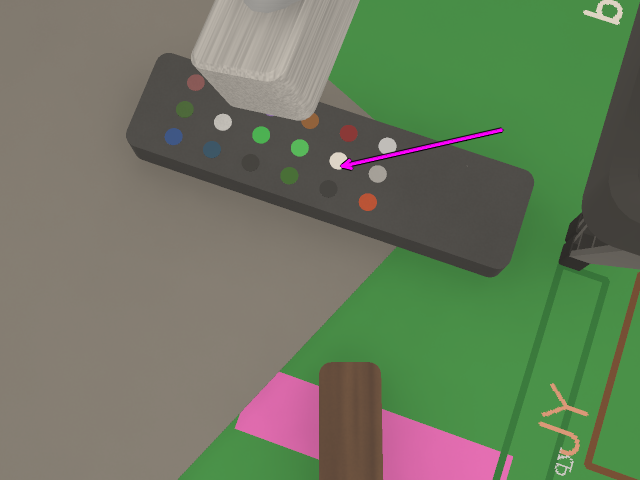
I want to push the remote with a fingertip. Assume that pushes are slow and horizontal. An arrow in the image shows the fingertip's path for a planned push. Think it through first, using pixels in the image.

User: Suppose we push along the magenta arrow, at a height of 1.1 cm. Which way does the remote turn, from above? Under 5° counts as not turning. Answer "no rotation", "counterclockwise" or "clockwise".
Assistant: Center of mass: (328, 164)
Path: (501, 130) to (342, 166)
Looking along the push, its line passes 0.3 cm left of the center of mass.
The fingertip meets that side 57° from head-on, so it slides along it, and the force ends up left of the center of mass.
That turns it clockwise.
Answer: clockwise
